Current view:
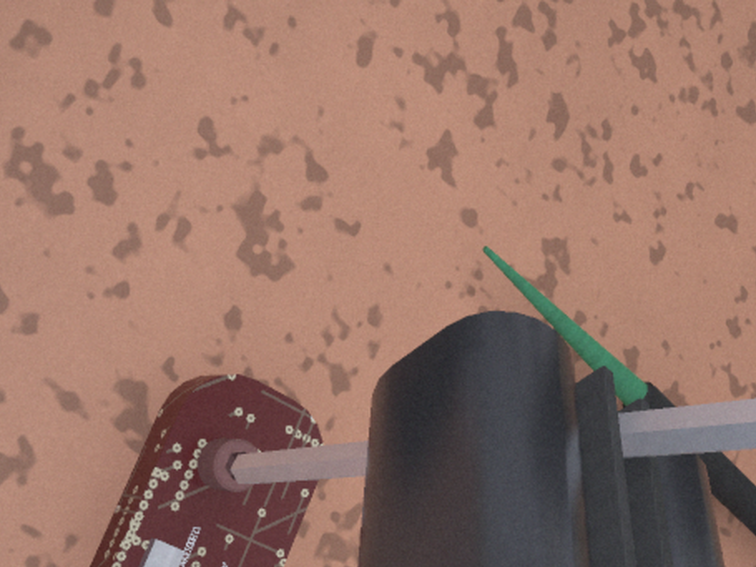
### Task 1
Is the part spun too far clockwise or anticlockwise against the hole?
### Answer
clockwise
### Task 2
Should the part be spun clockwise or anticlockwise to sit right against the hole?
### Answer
anticlockwise
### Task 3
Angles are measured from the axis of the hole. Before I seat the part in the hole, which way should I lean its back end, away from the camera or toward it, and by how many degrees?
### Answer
Toward the camera, by 2 degrees.
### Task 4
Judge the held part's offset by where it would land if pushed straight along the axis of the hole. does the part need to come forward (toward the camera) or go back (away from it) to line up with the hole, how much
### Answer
back, 10.3 mm
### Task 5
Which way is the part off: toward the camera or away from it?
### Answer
Toward the camera, 10.3 mm.
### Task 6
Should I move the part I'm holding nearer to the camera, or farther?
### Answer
I should move it farther.
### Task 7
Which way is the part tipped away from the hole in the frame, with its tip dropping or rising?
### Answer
dropping
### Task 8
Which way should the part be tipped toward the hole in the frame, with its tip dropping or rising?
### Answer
rising
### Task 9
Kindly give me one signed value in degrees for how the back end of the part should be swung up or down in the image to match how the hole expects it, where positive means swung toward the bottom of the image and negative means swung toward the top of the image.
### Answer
+5°
